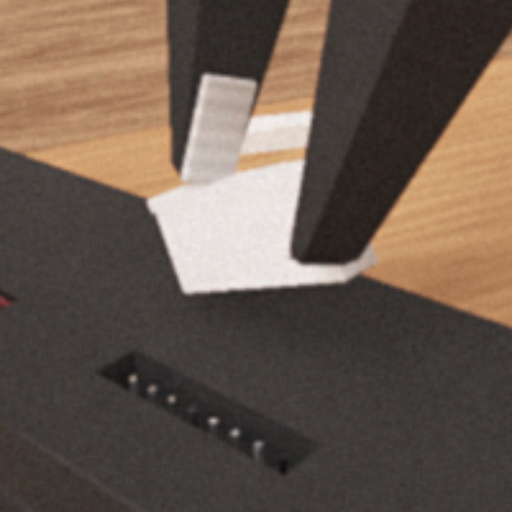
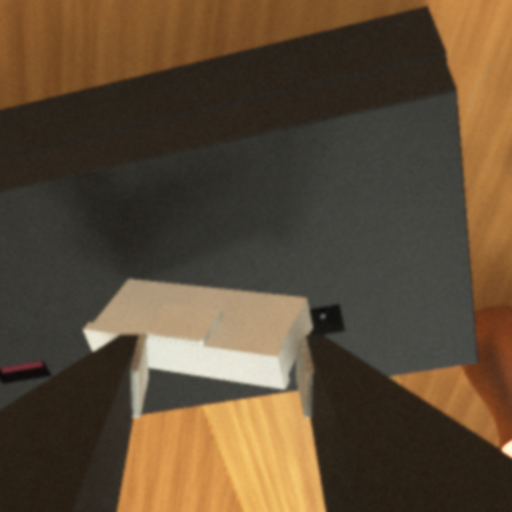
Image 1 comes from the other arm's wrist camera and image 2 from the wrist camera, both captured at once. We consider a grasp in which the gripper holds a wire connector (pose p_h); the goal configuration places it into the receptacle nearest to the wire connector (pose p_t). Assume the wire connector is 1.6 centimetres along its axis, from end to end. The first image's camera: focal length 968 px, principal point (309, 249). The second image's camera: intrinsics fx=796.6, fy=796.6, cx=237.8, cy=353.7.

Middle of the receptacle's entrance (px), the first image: (201, 406)
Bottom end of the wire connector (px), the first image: (273, 279)
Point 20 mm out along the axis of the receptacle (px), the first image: (186, 276)
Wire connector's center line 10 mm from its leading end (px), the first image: (251, 214)
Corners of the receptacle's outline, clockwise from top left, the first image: (94, 372), (134, 349), (324, 445), (285, 475)
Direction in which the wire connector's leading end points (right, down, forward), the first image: [0.31, 0.93, 0.18]
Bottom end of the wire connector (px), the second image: (217, 301)
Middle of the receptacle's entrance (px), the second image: (253, 332)
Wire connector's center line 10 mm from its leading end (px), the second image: (193, 336)
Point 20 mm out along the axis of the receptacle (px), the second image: (251, 401)
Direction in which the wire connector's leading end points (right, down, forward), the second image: [0.40, -0.67, 0.63]
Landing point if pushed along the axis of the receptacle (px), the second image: (220, 266)
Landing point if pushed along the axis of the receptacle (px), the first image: (278, 344)

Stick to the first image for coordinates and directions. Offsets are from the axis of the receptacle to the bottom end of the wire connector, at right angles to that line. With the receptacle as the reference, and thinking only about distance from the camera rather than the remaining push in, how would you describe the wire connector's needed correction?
Closer to the camera

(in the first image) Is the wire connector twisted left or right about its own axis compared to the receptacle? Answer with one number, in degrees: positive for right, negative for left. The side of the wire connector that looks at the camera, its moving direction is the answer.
-3

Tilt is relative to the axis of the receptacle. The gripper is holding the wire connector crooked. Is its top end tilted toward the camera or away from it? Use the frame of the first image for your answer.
away

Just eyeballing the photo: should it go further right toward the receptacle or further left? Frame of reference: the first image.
It should go further left.

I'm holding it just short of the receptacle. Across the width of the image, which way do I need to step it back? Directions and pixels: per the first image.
To the left.

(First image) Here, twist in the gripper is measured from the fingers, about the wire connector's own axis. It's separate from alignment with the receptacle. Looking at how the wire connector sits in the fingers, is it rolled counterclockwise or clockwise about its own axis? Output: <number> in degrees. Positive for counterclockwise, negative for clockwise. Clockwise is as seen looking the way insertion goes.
14

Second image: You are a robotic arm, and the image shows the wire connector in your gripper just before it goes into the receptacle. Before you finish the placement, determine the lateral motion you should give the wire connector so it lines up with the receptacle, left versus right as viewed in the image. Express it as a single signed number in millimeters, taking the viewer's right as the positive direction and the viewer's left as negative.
+7.4 mm

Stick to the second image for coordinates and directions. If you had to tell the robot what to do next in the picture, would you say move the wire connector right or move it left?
I'd say move it right.
